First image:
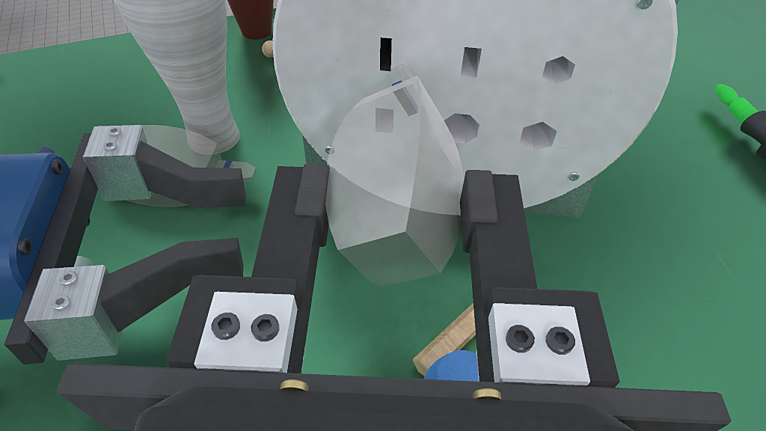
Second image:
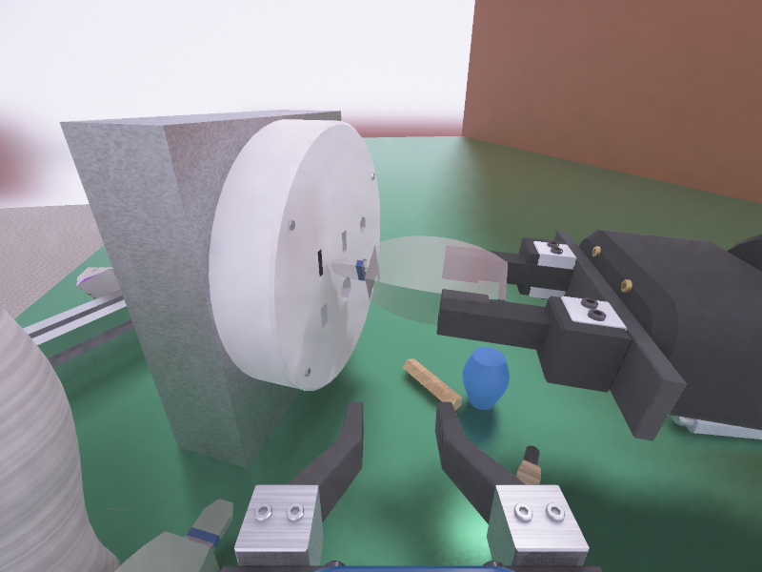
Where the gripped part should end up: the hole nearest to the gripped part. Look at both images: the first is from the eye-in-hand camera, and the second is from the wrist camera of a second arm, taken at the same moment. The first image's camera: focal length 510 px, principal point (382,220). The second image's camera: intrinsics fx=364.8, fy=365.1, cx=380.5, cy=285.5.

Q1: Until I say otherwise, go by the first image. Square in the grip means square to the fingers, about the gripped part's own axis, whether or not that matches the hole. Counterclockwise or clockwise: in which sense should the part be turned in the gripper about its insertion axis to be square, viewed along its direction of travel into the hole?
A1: Clockwise

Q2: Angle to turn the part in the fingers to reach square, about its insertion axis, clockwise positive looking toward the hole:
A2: +30°

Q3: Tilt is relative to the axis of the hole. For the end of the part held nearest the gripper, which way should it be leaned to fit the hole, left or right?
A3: left

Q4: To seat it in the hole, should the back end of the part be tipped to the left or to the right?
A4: left

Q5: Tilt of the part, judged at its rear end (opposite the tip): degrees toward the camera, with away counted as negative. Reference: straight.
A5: -2°

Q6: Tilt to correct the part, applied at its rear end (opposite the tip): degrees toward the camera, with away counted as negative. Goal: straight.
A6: 2°

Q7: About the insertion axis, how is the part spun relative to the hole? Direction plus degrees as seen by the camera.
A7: CCW 30°

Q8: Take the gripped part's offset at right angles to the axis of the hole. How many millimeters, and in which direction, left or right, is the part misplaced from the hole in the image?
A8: 8.8 mm, right

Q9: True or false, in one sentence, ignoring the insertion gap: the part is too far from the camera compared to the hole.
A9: True, it is too far from the camera.
